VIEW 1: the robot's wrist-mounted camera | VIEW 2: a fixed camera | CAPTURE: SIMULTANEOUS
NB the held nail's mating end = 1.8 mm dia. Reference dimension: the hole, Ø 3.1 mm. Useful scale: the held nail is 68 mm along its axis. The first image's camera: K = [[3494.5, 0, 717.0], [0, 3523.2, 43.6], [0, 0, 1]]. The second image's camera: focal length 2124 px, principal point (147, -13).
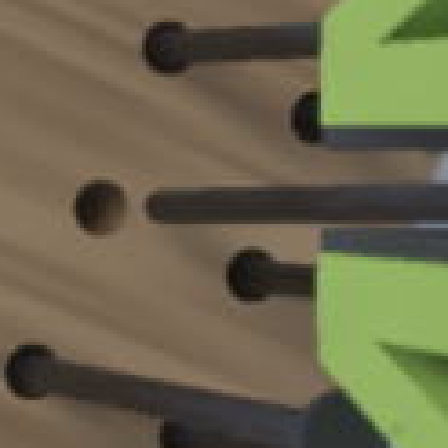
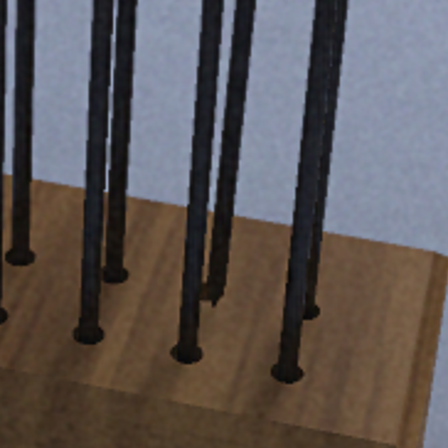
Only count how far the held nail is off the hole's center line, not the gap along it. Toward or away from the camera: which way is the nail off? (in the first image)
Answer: Away from the camera

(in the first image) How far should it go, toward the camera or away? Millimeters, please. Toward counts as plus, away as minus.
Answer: +2 mm

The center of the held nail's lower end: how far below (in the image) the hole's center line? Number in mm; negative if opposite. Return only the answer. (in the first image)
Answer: 0

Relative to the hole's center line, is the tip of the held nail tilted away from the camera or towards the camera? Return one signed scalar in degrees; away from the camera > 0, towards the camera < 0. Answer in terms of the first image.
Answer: 2

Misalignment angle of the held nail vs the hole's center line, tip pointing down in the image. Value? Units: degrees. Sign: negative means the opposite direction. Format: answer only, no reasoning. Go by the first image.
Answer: 1

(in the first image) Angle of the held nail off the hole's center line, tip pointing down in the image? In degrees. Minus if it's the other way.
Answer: 1
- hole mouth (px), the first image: (101, 208)
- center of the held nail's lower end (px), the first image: (145, 206)
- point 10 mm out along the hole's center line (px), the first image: (162, 212)
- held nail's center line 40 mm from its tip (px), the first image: (419, 203)
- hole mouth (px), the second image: (208, 292)
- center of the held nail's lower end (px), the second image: (213, 306)
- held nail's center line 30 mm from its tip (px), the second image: (242, 31)
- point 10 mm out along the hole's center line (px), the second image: (214, 207)
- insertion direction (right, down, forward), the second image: [-0.05, 0.86, 0.50]
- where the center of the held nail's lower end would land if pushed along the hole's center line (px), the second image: (213, 307)
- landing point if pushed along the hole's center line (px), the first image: (144, 206)

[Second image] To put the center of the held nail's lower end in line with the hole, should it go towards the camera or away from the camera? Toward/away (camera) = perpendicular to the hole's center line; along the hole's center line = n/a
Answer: away
